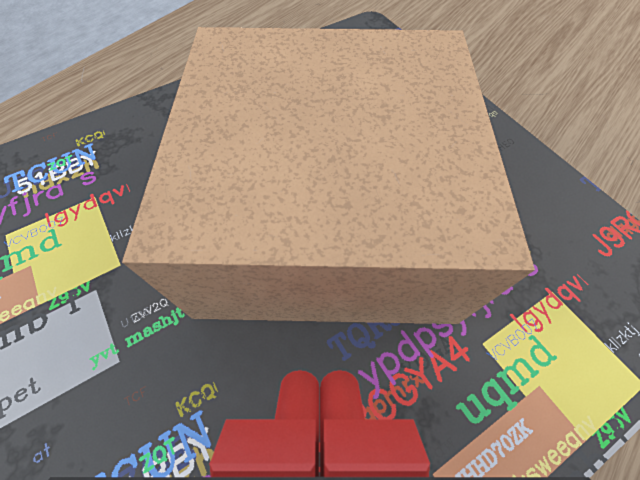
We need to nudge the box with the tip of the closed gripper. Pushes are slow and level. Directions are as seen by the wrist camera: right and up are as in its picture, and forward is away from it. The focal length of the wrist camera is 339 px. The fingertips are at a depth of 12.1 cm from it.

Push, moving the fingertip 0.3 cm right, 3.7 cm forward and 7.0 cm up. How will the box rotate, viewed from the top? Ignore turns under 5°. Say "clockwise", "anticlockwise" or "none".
none
